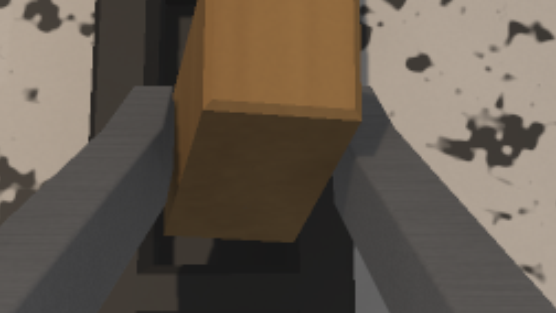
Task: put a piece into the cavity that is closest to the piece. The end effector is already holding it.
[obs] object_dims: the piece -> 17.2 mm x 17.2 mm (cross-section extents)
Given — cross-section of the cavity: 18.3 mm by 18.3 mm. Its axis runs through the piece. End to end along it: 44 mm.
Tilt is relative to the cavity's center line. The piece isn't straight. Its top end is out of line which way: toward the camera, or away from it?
toward
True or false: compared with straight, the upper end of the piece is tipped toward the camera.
True
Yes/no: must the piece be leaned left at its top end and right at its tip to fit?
yes
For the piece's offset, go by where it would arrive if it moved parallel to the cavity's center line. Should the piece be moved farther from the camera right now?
Yes
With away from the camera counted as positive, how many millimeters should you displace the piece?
0.7 mm
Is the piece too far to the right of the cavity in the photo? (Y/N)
Y
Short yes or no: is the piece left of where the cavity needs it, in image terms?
No
